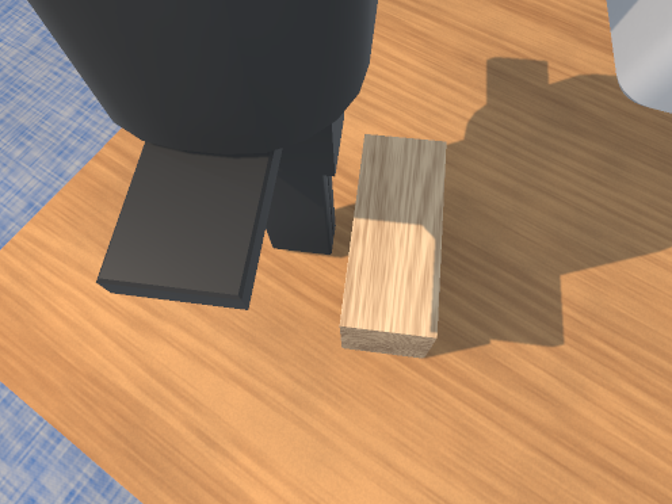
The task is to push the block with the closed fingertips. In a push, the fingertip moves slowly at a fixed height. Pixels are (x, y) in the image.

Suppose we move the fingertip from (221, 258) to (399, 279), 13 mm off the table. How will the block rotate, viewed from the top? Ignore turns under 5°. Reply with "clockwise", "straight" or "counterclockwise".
counterclockwise
